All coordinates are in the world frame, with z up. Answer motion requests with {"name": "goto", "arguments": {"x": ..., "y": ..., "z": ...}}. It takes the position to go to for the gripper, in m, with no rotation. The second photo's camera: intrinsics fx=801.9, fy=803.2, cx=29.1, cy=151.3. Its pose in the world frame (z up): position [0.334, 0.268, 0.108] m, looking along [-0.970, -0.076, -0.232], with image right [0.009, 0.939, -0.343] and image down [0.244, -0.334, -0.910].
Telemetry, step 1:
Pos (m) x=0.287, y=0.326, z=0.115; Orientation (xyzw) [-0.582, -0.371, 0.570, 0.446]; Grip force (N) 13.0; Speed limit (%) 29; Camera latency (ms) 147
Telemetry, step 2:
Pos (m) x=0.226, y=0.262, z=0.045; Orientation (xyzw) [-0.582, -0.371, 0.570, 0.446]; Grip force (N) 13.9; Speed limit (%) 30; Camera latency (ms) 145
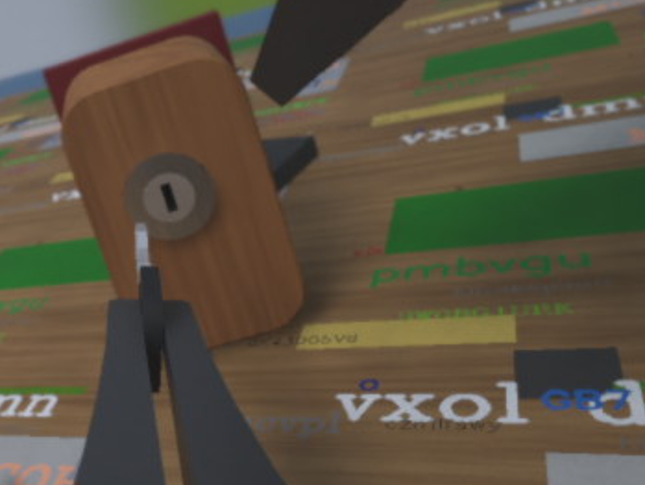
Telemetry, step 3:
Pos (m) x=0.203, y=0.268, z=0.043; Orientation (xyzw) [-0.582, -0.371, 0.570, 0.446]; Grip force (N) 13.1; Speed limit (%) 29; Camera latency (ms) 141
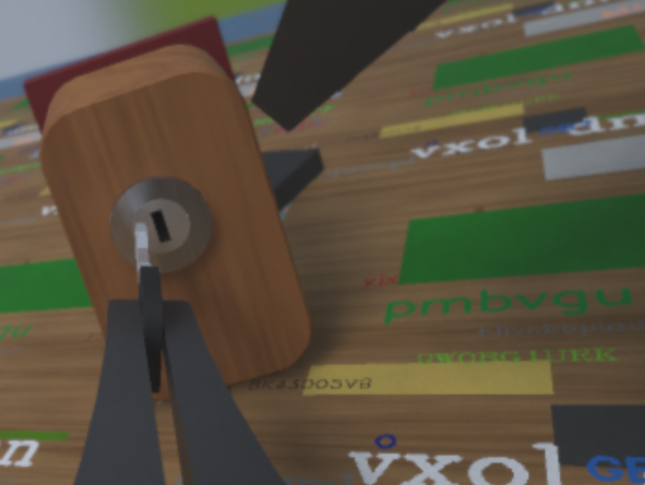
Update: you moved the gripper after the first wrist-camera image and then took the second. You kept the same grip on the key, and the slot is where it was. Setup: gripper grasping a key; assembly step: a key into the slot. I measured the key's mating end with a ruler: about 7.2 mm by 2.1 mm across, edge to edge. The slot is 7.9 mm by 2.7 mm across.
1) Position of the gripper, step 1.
x=0.287, y=0.326, z=0.115
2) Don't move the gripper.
{"name": "goto", "arguments": {"x": 0.203, "y": 0.268, "z": 0.043}}
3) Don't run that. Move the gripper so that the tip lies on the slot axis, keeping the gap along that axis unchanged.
{"name": "goto", "arguments": {"x": 0.203, "y": 0.272, "z": 0.040}}
